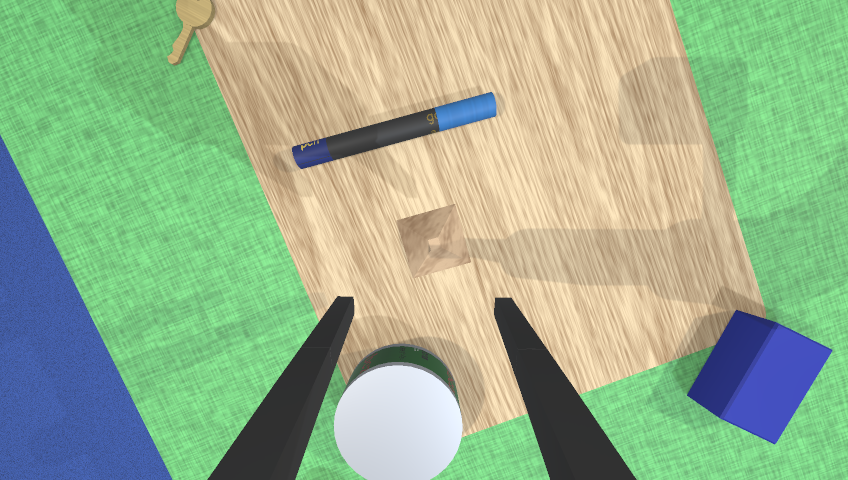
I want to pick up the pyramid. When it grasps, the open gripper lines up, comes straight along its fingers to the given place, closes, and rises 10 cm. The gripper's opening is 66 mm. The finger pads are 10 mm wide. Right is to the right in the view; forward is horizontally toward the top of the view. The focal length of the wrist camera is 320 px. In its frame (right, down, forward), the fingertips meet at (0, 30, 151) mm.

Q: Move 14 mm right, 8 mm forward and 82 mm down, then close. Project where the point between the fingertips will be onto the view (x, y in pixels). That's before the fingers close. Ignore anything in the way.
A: (444, 261)

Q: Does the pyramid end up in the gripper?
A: No.
